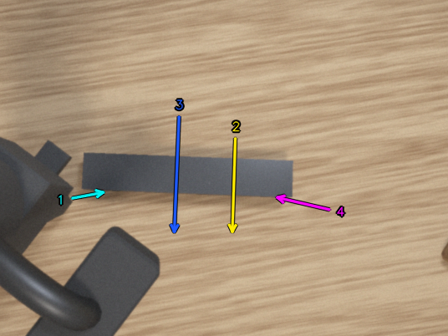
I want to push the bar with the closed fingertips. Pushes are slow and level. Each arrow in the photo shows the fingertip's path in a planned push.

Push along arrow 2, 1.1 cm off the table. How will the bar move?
It slides, and turns clockwise by about 40° (seen from above).
